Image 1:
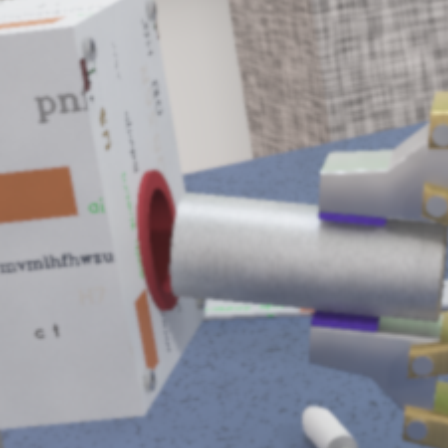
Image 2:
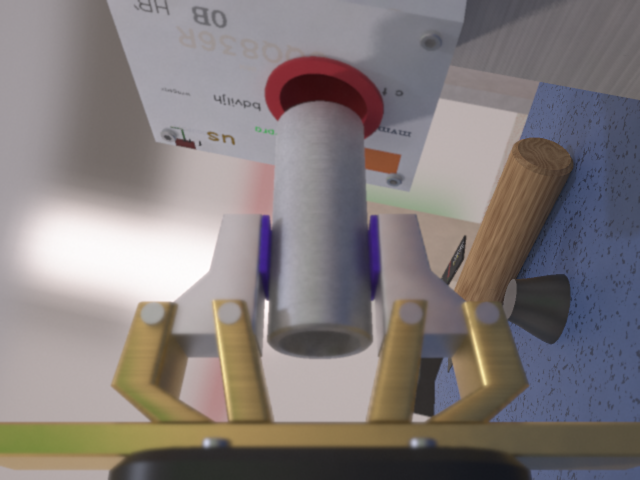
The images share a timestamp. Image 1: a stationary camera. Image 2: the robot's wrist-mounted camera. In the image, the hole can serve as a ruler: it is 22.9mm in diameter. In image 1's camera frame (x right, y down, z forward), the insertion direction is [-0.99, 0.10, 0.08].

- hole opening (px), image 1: [163, 240]
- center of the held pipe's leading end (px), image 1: [181, 244]
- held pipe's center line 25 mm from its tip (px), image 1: [297, 256]
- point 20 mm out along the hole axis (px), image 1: [253, 230]
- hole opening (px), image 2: [323, 106]
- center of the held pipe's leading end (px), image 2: [320, 131]
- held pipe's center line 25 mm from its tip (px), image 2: [320, 214]
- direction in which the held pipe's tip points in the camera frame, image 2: [0.00, -0.88, 0.48]
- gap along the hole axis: 5 mm
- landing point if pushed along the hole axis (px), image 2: [323, 117]
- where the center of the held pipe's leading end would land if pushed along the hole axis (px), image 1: [159, 246]
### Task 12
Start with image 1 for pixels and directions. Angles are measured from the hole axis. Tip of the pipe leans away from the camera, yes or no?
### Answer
No
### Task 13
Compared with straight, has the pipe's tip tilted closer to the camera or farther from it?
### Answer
Closer to the camera.
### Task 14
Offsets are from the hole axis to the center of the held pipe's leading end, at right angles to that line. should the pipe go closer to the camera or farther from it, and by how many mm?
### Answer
farther from the camera, 4 mm
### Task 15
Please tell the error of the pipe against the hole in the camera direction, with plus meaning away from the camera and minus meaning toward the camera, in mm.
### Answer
-4 mm
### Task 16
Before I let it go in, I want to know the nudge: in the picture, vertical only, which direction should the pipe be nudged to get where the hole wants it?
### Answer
Up
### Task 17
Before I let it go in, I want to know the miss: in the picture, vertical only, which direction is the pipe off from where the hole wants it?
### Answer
Down
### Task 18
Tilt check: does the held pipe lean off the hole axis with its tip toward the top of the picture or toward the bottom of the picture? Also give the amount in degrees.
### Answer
11° up
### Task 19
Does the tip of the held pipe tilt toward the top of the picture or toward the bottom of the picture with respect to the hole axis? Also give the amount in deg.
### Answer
11° up
